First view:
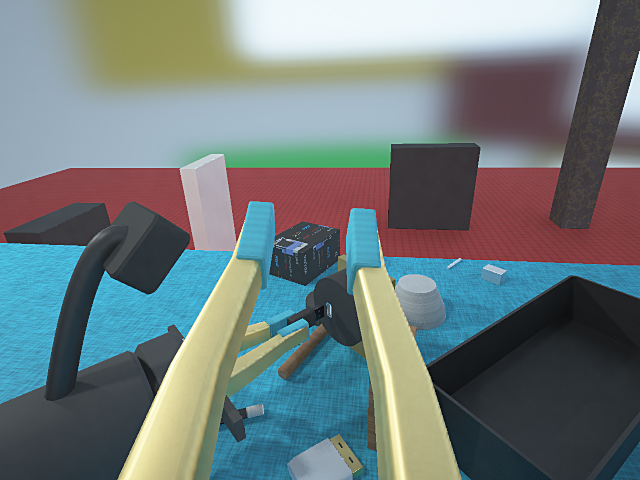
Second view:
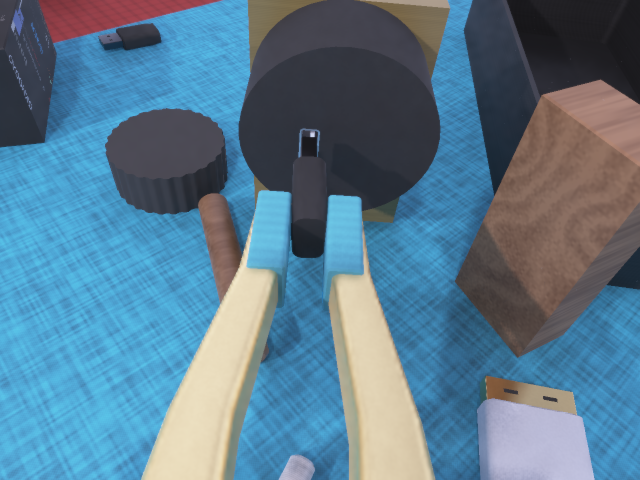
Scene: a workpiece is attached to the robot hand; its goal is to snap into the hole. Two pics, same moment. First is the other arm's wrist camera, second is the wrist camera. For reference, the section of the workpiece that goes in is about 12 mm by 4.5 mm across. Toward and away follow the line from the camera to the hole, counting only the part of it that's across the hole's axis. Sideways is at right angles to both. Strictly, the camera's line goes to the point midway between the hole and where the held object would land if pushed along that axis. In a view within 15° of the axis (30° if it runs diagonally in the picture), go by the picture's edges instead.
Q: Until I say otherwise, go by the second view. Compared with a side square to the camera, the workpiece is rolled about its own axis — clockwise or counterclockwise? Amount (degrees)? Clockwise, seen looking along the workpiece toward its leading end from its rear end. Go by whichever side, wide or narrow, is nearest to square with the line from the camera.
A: clockwise, 3°
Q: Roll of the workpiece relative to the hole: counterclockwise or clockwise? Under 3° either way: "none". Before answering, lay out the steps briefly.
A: Across its leading end, its midline runs from (301, 152) to (316, 152)
Matched to the hole, that would run from (301, 151) to (316, 152)
So it's rolled about 1° counterclockwise
Answer: none
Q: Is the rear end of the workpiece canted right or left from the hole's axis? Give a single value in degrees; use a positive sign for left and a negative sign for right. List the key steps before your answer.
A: Leading end at (308, 152)
30 mm back along its center line: (308, 222)
If it were straight, that would be at (303, 222)
The difference has a component of 5.1 px right
At about 3.74 px/mm, that's 5.1 / 3.74 = 1.4 mm
Its rear end leans asin(1.4 / 30) = 3° that way, so its leading end points left
Answer: -3
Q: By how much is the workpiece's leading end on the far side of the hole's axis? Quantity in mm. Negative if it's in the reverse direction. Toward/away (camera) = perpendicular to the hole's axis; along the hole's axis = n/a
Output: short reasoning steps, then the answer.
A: The second view: leading end at (308, 152), hole at (308, 146)
The first view: leading end at (322, 309), hole at (329, 310)
Let g be the gap along the axis, d the offset away from the second view's camera, and s the offset to the right in the second view
s ≈ 0.1 mm
In the second view it looks 1.7 mm out along the axis: 0.61 g + 0.79 d = 1.7
In the first view it looks 5.2 mm out along the axis: 0.86 g + 0.35 d - 0.38 s = 5.2
Solving: g = 7.6 mm, d = -3.7 mm
Answer: -3.7
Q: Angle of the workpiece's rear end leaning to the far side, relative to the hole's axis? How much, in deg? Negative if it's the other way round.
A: 0
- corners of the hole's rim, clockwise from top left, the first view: (327, 302), (330, 305), (331, 317), (327, 314)
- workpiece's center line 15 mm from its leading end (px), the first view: (309, 317)
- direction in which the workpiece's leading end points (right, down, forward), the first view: [0.75, -0.30, 0.59]
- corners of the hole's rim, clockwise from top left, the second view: (301, 129), (318, 131), (315, 162), (299, 161)
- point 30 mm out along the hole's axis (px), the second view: (303, 212)
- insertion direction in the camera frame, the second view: [0.03, -0.74, 0.67]
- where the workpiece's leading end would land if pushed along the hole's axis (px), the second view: (309, 137)
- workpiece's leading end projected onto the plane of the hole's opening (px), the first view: (329, 306)
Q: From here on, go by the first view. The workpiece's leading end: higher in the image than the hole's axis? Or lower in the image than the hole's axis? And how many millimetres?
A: higher, 2.7 mm
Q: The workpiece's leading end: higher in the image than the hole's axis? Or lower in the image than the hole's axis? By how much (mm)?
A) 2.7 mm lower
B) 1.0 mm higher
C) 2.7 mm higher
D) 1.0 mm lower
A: C
